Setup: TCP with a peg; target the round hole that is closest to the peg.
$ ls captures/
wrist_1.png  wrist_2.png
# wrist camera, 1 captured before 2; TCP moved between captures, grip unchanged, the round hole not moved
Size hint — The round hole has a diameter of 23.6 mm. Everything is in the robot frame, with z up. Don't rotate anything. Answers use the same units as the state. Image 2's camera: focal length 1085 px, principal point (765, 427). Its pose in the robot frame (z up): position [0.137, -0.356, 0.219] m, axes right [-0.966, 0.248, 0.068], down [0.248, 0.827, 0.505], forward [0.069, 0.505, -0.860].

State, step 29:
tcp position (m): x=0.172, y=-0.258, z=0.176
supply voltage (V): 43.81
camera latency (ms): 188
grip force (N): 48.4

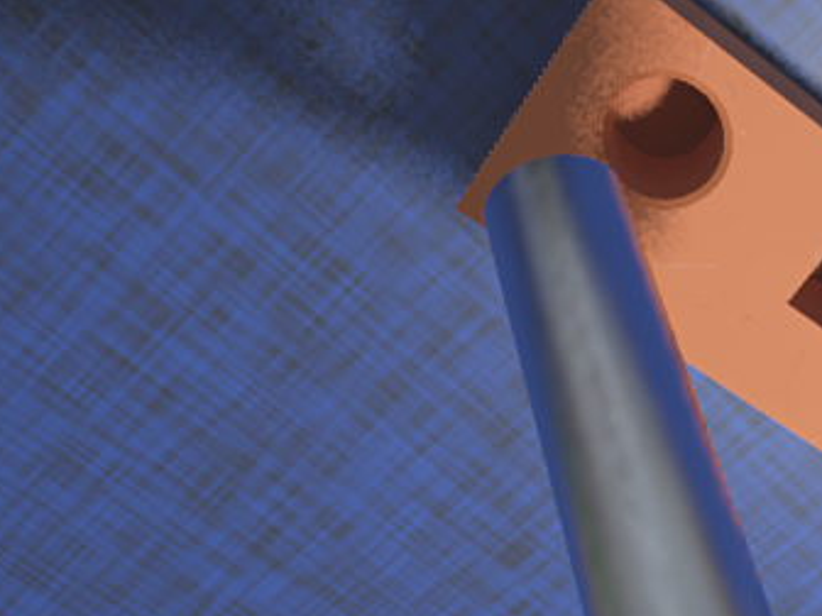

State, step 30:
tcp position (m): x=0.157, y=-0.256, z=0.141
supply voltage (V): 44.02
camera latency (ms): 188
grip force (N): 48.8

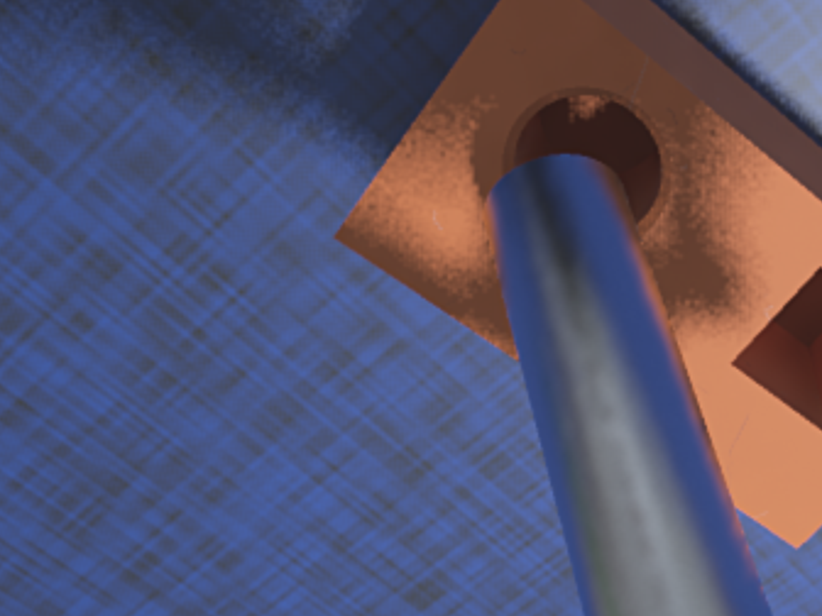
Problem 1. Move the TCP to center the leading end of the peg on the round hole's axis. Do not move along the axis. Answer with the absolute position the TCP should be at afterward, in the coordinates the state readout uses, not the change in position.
x=0.152, y=-0.257, z=0.141
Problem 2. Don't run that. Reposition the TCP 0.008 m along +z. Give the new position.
x=0.157, y=-0.256, z=0.149
